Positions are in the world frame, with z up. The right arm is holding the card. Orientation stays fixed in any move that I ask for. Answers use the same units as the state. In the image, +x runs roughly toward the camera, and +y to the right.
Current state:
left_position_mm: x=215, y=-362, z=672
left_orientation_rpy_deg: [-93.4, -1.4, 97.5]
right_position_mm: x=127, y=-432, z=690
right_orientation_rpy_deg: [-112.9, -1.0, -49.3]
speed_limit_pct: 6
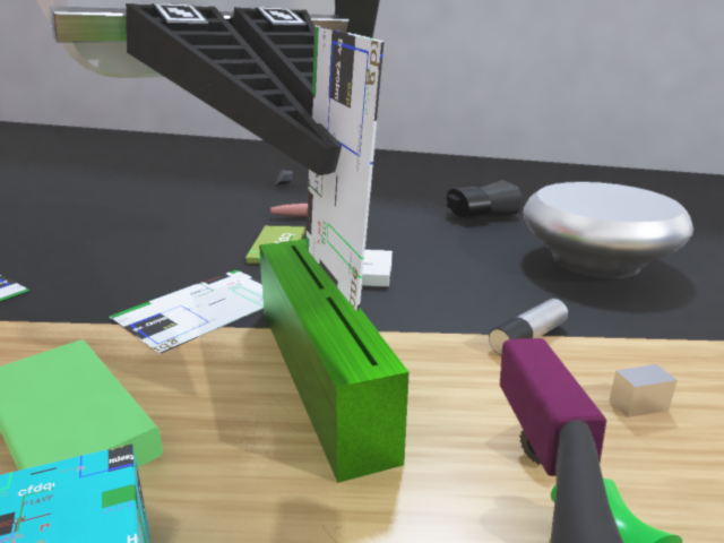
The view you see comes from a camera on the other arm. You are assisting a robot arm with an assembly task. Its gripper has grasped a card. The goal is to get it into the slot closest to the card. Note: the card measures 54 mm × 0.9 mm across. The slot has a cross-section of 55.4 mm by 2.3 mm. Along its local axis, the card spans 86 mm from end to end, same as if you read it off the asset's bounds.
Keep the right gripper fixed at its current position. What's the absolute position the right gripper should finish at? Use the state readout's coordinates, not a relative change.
x=127, y=-432, z=690
